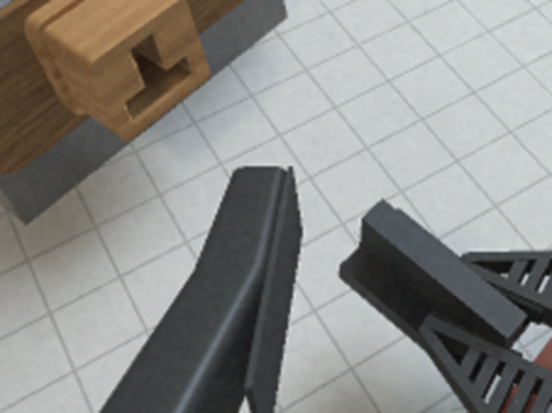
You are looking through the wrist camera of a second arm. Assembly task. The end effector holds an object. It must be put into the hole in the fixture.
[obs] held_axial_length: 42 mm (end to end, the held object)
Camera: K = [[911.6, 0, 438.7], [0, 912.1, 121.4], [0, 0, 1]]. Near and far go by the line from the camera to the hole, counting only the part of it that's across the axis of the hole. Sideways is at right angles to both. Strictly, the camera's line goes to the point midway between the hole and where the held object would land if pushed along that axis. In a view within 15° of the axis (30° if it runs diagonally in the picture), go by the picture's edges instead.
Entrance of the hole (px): (154, 71)
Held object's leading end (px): (369, 228)
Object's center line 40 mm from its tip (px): (502, 338)
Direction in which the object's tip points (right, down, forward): [-0.76, -0.58, 0.29]
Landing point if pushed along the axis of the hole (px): (161, 86)
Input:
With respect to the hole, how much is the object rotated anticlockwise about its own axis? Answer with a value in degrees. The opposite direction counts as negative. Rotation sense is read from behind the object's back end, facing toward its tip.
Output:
0.0
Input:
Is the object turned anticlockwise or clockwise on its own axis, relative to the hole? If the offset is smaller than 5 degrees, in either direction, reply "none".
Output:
none
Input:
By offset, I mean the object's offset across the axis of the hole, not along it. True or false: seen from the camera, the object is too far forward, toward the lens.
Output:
False
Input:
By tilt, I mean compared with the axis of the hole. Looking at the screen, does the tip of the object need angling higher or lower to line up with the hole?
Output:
Lower
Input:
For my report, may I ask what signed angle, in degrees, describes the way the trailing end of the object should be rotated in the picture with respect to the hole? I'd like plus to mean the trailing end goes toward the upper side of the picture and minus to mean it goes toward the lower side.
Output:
+5.0°
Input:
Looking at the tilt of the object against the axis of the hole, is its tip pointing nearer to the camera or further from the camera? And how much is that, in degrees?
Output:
Nearer, 8.7 degrees
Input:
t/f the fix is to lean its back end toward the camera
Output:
true
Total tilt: 10.0 degrees
